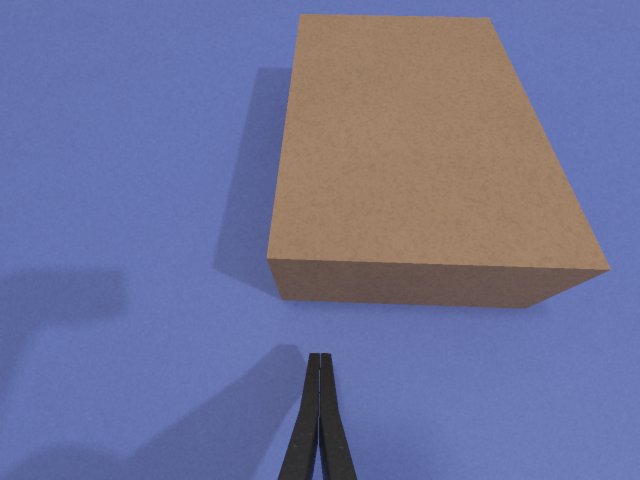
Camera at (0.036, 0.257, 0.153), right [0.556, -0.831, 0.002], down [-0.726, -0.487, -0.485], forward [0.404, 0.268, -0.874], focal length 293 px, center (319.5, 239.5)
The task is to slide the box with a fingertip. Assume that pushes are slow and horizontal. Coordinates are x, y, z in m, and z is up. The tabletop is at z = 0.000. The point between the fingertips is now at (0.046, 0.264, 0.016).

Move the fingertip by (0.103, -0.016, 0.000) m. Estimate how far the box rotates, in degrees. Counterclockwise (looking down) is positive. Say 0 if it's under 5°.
18

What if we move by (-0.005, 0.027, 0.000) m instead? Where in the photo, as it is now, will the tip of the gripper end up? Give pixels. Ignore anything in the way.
(264, 342)
